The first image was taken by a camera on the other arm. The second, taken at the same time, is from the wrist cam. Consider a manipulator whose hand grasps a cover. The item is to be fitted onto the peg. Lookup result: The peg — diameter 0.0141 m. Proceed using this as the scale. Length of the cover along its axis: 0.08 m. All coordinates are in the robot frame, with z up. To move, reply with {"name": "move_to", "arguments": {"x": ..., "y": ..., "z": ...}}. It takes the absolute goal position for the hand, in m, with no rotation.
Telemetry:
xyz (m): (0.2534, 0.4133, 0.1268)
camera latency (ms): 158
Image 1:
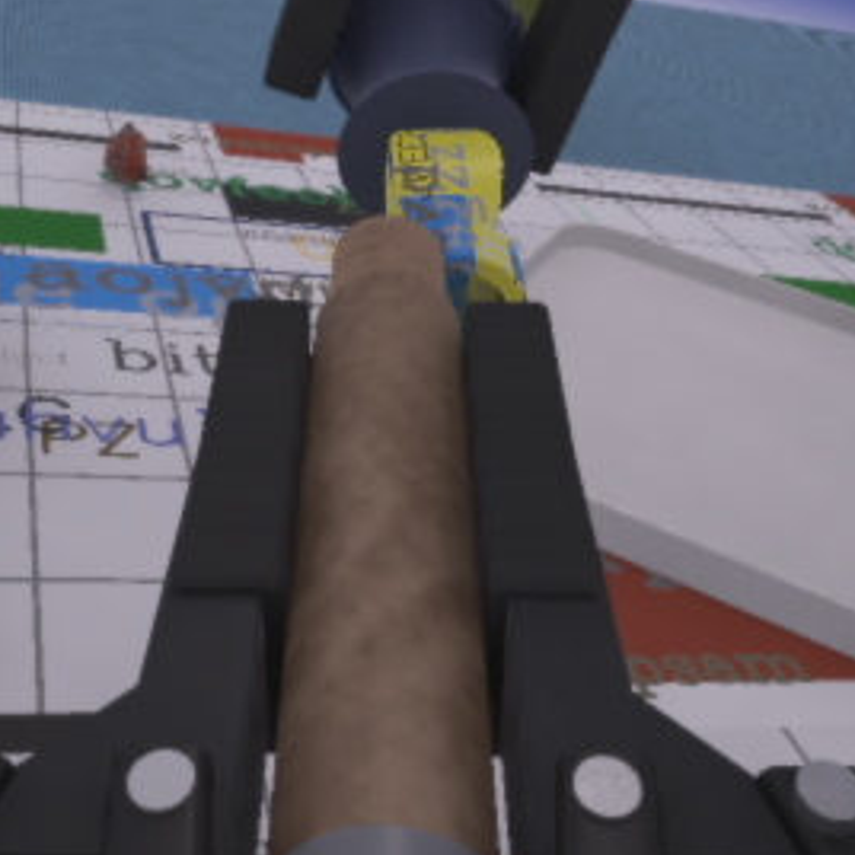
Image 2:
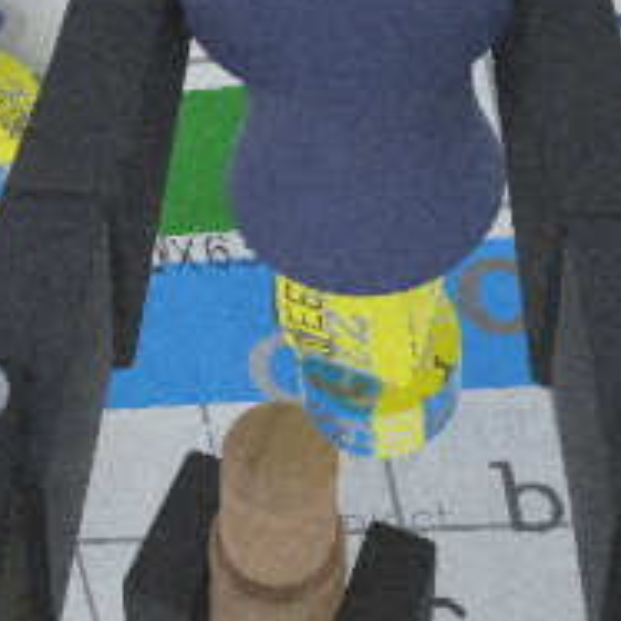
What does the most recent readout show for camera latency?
158 ms
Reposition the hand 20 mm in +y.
{"name": "move_to", "arguments": {"x": 0.2534, "y": 0.4333, "z": 0.1268}}
